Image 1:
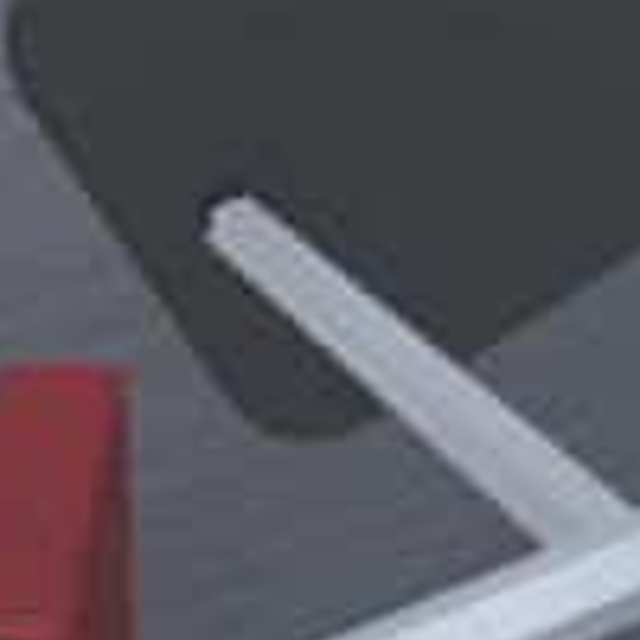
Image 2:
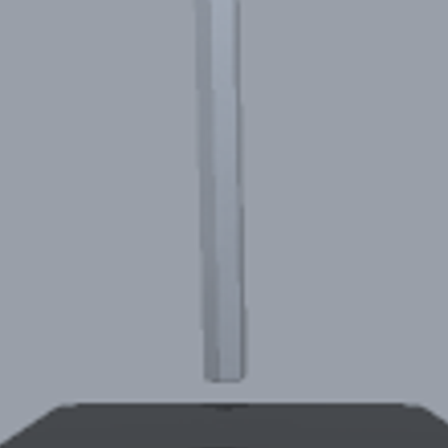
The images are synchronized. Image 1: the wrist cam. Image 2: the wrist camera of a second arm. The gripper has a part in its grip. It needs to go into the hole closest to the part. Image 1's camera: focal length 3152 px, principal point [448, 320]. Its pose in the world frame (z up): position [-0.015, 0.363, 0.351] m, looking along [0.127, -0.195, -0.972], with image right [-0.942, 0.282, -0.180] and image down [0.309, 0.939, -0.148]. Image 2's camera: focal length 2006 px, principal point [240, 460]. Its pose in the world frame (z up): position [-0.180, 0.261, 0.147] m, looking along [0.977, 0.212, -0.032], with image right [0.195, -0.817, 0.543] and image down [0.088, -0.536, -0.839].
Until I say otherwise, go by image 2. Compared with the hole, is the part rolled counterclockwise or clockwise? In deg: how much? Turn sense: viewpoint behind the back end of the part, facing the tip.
clockwise, 14.4°

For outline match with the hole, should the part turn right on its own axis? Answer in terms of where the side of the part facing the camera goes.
yes

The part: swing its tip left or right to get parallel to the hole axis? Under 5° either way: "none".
none

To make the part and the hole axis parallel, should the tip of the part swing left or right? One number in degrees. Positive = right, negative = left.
-1.2

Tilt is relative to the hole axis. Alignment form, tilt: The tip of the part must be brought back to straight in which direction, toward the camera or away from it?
The tip must be brought back 9.3° toward the camera.
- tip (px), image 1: [238, 227]
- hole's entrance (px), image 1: [235, 217]
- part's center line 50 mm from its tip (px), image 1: [463, 420]
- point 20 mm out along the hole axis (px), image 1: [265, 305]
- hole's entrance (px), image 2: [224, 406]
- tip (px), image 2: [225, 379]
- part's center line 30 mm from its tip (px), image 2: [218, 88]
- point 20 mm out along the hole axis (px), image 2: [224, 214]
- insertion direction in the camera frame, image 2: [0.00, 1.00, 0.09]
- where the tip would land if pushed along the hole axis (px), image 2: [225, 406]
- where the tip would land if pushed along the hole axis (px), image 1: [234, 216]
